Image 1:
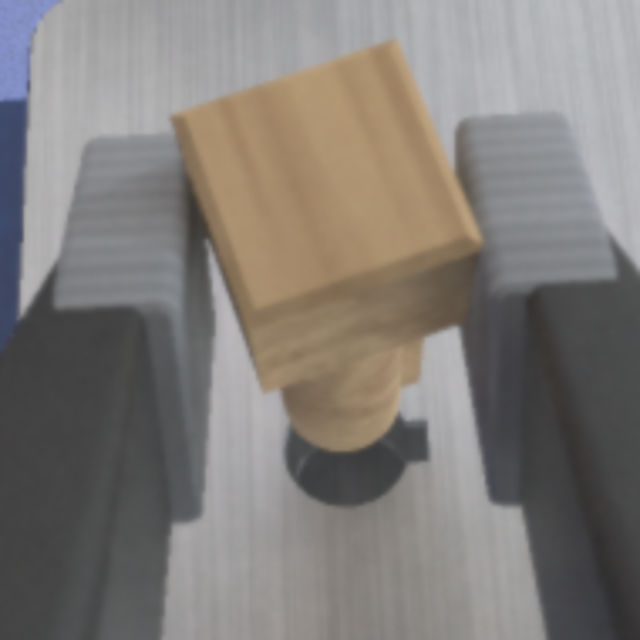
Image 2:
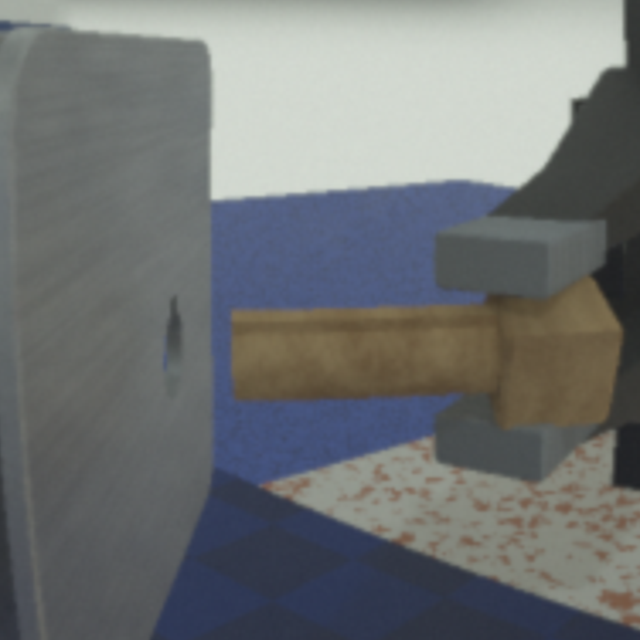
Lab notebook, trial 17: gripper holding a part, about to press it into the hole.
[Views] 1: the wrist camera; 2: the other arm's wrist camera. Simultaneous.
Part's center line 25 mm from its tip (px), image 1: (335, 321)
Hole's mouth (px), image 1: (346, 445)

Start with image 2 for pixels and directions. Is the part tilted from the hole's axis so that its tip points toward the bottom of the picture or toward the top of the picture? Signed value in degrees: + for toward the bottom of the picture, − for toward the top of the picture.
4

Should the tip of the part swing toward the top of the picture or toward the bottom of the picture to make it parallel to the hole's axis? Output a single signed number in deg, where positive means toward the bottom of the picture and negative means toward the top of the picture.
-4
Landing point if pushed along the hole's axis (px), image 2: (170, 358)
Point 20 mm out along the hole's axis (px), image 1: (335, 378)

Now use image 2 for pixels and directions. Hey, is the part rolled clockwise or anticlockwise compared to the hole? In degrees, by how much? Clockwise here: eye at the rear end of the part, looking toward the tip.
17° anticlockwise

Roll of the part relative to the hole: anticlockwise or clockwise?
Anticlockwise
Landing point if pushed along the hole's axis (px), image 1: (346, 426)
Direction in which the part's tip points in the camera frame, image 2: [-1.00, 0.01, -0.06]

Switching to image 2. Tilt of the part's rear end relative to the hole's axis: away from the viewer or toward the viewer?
Away

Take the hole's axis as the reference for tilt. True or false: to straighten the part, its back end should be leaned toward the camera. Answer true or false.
true
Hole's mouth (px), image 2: (173, 354)
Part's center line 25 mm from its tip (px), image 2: (395, 357)
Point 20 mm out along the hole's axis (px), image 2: (300, 360)
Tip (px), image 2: (233, 361)
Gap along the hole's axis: 10 mm
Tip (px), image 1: (341, 393)

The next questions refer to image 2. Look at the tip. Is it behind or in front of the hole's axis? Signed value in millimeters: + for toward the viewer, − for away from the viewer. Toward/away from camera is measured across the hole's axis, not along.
2

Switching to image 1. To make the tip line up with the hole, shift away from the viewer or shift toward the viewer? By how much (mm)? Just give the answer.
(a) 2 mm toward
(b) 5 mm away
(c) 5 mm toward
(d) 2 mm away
a
